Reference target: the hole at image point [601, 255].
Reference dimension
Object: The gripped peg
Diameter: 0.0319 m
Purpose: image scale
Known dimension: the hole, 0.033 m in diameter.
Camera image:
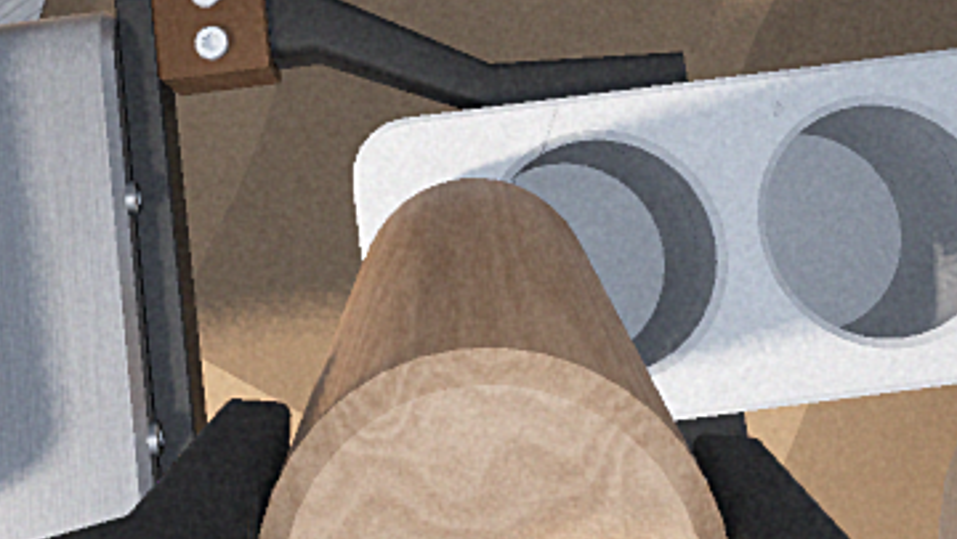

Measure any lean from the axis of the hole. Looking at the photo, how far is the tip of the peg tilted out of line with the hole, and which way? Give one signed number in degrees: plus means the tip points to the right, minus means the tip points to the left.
3°

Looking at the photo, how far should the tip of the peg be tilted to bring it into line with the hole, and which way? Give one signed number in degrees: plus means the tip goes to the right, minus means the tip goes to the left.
-3°

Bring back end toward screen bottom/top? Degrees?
Toward screen top, 10°

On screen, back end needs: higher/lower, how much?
Higher, 10°

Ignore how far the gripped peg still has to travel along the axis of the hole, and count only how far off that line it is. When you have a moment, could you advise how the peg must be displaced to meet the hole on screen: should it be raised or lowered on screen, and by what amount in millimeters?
Raised, 4.9 mm

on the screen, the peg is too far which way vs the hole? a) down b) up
a

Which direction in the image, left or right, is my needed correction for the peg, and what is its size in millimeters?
Right, 18.0 mm

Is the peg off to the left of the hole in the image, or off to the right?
It's off to the left.
